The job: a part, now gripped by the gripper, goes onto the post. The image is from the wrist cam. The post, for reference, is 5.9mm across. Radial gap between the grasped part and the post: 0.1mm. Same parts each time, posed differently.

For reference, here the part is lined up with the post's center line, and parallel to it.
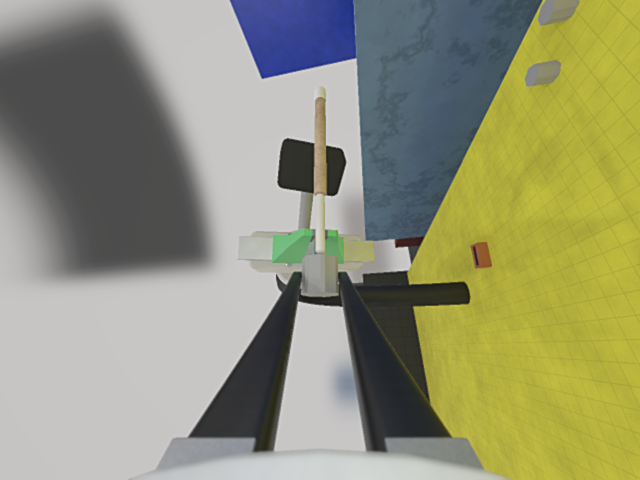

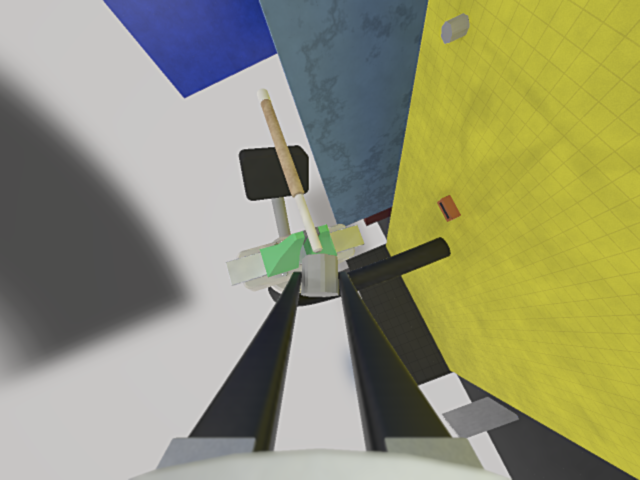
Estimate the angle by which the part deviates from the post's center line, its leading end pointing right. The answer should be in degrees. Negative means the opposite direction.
+18.7
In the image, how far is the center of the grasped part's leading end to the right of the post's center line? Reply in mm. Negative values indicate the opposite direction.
-0.3
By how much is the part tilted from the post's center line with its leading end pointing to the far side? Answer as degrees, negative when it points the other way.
+2.4
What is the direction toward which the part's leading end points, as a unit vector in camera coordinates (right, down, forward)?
[0.00, -0.94, 0.34]

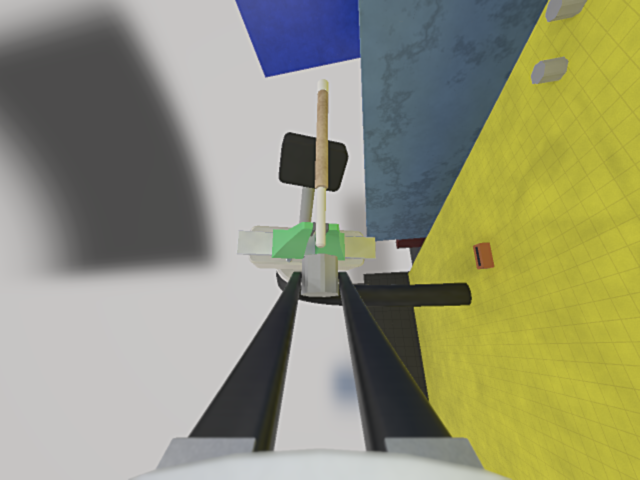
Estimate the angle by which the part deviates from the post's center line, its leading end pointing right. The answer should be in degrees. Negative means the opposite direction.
-0.9
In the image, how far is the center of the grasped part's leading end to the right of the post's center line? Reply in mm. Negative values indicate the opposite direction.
0.0
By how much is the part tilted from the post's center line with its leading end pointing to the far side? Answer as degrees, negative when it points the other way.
0.0
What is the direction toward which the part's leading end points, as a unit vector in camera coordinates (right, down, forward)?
[0.00, -0.94, 0.34]

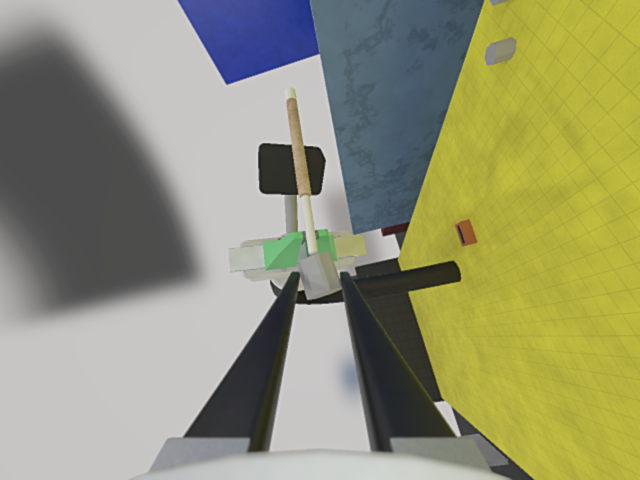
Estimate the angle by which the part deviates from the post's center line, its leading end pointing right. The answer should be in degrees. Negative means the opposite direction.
-9.8
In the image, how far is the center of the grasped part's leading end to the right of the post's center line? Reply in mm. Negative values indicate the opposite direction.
0.0
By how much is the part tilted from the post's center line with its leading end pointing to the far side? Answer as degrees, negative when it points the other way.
-0.6
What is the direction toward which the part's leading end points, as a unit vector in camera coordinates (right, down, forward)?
[-0.31, -0.90, 0.31]

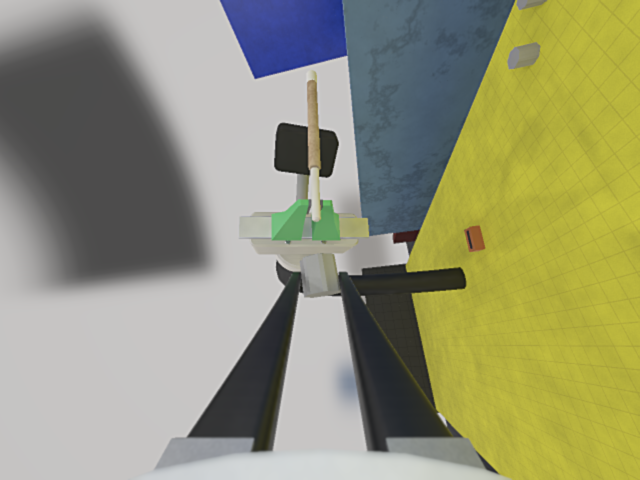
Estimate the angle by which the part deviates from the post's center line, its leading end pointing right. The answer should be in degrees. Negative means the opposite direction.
-6.6
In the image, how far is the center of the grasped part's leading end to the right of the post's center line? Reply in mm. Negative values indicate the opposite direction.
0.0
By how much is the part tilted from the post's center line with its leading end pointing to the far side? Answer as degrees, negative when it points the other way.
+0.2
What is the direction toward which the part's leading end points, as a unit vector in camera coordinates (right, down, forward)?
[-0.15, -0.93, 0.34]

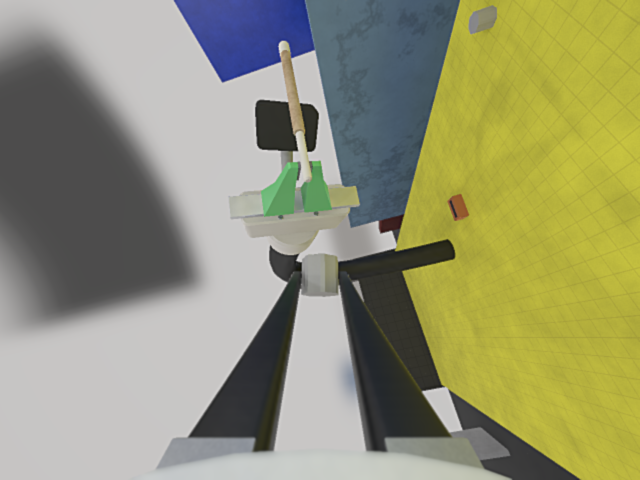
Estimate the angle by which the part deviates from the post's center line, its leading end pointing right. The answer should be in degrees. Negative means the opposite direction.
+9.7
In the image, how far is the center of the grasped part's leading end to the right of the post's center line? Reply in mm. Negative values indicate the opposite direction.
-1.1
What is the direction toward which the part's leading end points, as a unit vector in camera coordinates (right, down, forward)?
[0.00, -0.94, 0.34]

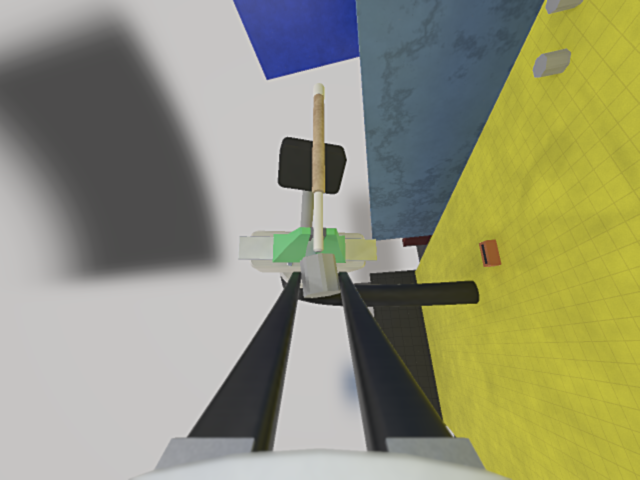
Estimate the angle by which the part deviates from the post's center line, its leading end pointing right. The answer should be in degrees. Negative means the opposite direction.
-8.1
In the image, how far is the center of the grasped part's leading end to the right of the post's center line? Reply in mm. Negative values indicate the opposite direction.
-0.4
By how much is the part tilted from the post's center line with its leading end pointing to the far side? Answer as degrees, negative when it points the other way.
+0.3
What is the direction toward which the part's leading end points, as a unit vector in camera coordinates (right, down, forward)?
[-0.14, -0.93, 0.34]

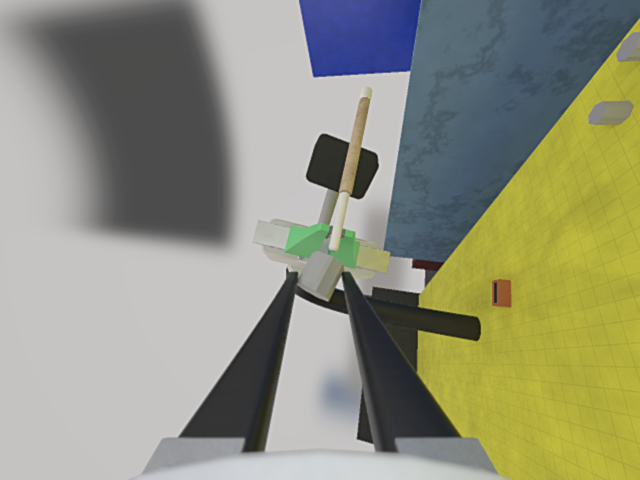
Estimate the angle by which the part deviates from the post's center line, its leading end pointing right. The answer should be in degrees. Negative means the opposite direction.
+15.3
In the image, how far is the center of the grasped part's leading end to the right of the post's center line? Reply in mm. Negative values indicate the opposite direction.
-1.1
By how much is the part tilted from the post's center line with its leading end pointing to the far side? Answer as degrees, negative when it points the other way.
0.0
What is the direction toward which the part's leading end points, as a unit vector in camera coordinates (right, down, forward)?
[0.47, -0.83, 0.32]
